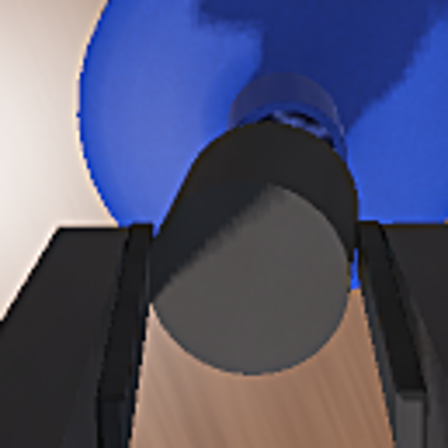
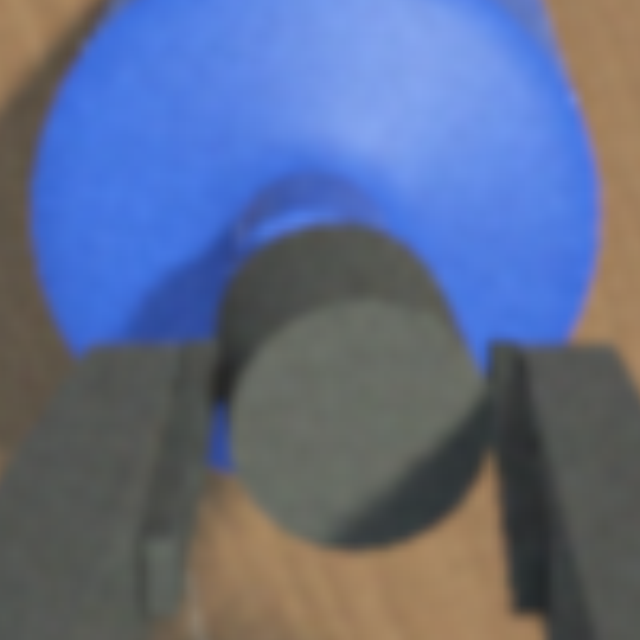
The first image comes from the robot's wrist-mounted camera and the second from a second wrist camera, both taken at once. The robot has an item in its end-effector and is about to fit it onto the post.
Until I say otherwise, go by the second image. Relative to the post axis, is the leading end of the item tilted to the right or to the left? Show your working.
Leading end at (332, 334)
10 mm back along its center line: (346, 380)
If it were straight, that would be at (329, 379)
The difference has a component of 17.4 px to the right
At about 14.55 px/mm, that's 17.4 / 14.55 = 1.2 mm
Its back end leans asin(1.2 / 10) = 7° that way, so its leading end points to the left
Answer: Left
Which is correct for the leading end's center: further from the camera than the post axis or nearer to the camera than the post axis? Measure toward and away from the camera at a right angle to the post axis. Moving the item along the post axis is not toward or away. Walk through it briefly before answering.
The second image: leading end at (332, 334), post at (309, 292)
The first image: leading end at (270, 206), post at (286, 159)
Let g be the gap along the axis, d the offset away from the second image's camera, and s the offset to the right in the second image
s ≈ 2.0 mm
In the second image it looks 2.9 mm out along the axis: 0.3 g + 0.96 d - 0.02 s = 2.9
In the first image it looks 4.4 mm out along the axis: 0.29 g - 0.94 d - 0.19 s = 4.4
Solving: g = 13.1 mm, d = -1.0 mm
Answer: Nearer
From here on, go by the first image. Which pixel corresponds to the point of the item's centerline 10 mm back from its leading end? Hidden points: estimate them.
(259, 240)
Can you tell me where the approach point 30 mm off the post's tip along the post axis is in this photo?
(298, 258)
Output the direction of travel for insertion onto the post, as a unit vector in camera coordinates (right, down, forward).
[-0.01, -0.16, 0.99]
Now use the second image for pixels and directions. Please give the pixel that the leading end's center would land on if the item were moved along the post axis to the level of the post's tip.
(335, 282)
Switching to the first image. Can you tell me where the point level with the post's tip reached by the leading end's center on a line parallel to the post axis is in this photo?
(267, 167)
